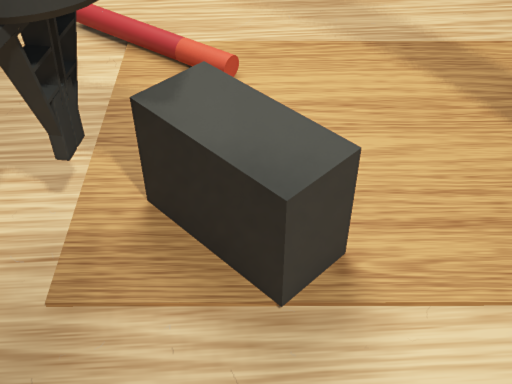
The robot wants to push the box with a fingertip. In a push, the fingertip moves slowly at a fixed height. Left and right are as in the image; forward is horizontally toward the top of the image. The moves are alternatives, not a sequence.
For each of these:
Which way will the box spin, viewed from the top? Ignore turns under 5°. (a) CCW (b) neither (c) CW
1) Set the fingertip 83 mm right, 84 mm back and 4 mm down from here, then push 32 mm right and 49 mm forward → a
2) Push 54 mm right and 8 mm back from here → c
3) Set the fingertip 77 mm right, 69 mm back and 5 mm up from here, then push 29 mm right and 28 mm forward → a
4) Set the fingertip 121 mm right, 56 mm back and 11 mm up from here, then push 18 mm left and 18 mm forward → b
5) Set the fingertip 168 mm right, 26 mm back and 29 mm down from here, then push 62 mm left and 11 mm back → c
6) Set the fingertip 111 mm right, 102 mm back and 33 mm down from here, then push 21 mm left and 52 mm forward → b
